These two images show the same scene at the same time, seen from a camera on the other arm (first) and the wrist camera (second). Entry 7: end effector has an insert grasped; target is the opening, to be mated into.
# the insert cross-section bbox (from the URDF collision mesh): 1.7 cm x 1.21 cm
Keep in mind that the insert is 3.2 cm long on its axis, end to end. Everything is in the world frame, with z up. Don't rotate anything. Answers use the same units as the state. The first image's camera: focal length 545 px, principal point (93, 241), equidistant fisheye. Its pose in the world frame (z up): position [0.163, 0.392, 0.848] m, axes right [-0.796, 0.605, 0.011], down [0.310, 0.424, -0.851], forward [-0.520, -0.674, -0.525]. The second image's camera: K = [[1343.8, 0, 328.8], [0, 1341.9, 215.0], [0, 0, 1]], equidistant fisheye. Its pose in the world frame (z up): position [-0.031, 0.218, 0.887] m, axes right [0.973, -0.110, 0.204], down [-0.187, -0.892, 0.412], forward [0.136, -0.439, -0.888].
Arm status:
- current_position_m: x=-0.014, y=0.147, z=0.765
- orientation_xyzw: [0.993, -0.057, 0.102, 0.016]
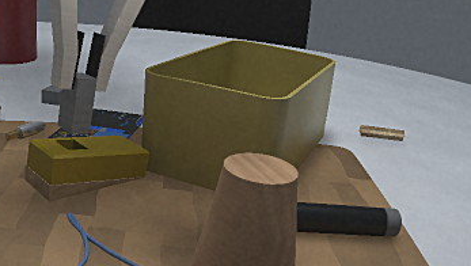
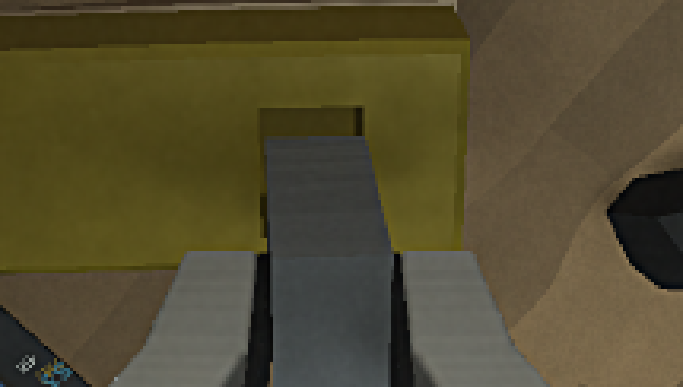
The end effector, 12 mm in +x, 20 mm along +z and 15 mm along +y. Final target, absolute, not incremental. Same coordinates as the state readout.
x=-0.002, y=0.162, z=0.785
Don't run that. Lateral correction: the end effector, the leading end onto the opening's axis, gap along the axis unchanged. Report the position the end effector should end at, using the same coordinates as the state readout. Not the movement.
x=-0.014, y=0.147, z=0.765
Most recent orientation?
[0.993, -0.057, 0.102, 0.016]
